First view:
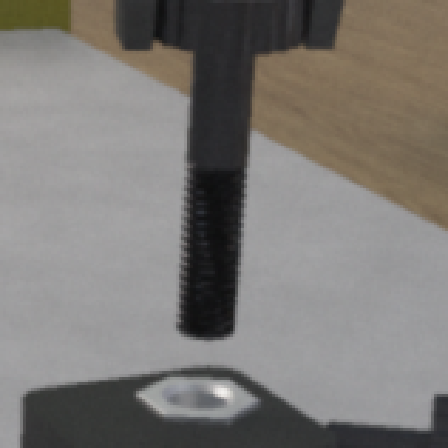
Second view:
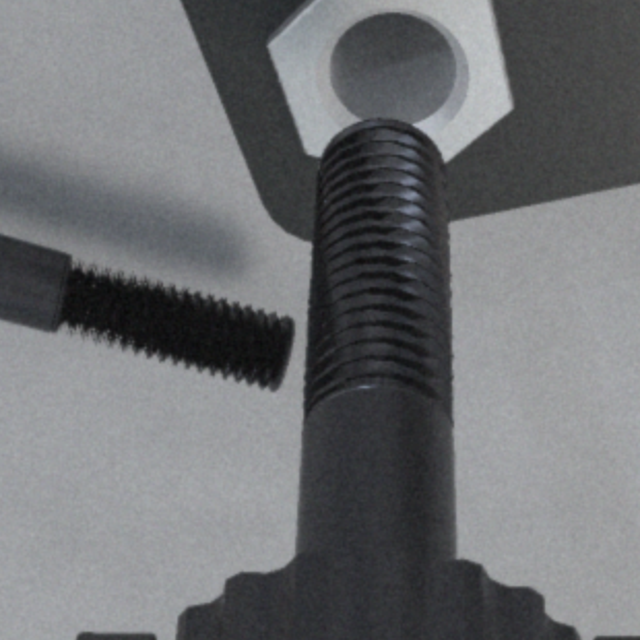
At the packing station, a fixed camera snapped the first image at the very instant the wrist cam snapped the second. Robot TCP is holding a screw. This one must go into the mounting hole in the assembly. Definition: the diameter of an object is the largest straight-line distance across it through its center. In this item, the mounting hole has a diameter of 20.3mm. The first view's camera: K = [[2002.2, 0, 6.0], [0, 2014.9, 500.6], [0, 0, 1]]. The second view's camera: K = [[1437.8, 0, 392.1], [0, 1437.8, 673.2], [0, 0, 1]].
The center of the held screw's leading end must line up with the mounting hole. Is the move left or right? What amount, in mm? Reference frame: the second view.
Right, 1.4 mm
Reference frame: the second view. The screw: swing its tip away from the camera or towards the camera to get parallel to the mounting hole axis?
Towards
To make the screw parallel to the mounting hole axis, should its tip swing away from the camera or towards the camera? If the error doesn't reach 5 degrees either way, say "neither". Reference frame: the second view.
neither
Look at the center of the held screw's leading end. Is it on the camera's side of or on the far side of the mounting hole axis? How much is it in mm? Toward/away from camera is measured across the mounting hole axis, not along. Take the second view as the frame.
Far side, 0.6 mm
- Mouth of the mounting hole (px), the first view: (197,396)
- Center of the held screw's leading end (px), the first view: (205,330)
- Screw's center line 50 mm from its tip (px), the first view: (215,179)
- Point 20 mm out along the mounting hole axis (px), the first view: (201,337)
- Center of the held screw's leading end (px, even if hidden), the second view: (382,173)
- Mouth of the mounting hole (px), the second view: (392,79)
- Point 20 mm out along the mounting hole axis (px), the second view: (391,160)
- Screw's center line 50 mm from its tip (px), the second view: (378,408)
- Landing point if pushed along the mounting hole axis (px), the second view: (383,82)
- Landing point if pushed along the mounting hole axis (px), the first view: (201,395)
